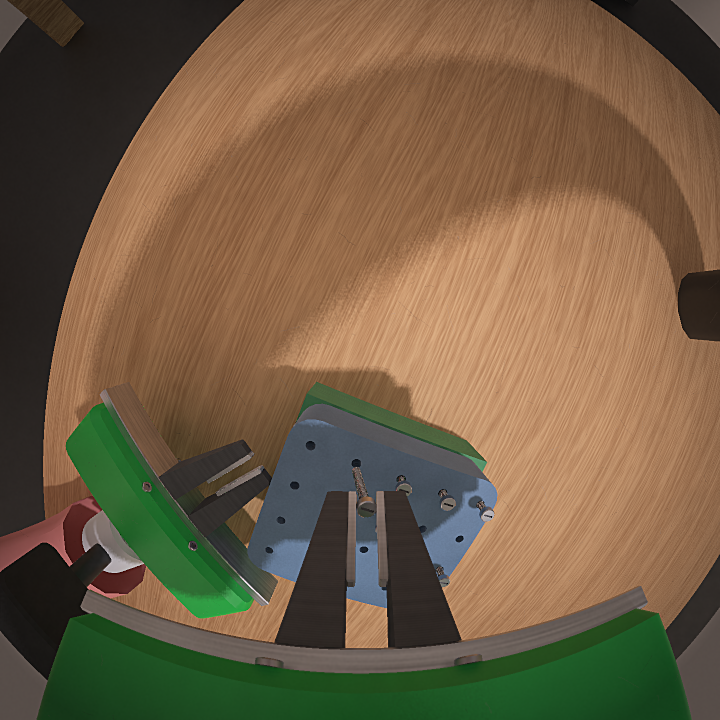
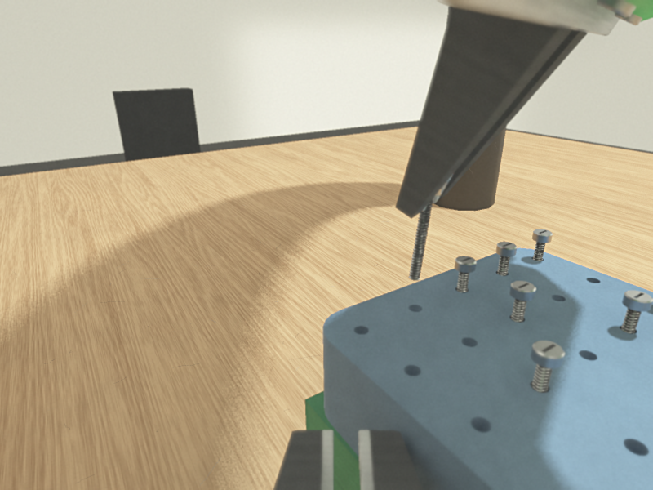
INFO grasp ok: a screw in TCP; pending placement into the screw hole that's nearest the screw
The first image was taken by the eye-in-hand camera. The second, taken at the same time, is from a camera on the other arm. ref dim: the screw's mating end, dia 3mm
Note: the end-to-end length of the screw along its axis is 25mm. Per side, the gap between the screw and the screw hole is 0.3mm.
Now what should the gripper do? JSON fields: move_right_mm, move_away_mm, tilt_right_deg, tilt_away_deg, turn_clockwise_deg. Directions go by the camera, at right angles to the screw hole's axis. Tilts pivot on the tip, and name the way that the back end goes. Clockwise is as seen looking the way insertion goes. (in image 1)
{"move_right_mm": 0.1, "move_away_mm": 1.0, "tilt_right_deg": -8, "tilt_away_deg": -2, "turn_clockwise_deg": 0}

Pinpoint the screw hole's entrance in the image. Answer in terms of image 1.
(356, 463)

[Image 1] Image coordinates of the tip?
(356, 470)

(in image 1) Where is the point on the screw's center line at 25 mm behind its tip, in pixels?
(367, 509)

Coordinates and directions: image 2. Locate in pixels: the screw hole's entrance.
(415, 308)

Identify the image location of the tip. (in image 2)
(414, 278)

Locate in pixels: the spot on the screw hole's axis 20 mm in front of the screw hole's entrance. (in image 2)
(421, 239)

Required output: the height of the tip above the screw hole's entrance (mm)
9 mm

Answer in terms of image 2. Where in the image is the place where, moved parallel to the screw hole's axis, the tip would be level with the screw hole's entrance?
(411, 307)

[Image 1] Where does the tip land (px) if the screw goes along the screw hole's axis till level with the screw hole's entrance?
(356, 461)

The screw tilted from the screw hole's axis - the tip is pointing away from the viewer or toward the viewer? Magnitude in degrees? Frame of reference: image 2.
Toward, 6°

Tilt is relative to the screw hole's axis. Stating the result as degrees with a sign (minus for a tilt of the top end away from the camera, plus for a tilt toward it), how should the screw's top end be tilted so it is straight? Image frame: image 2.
+6°
